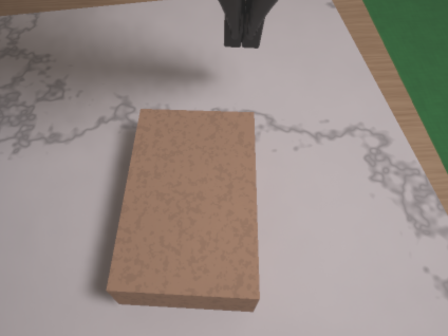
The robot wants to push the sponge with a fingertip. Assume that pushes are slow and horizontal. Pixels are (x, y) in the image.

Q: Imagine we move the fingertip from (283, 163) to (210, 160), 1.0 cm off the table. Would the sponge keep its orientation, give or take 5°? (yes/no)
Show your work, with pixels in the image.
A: In the image, it goes mostly left.
The center of mass is at (191, 201).
The push's line passes above the center of mass.
Pushing left, above the center of mass, turns it counterclockwise.
Answer: no
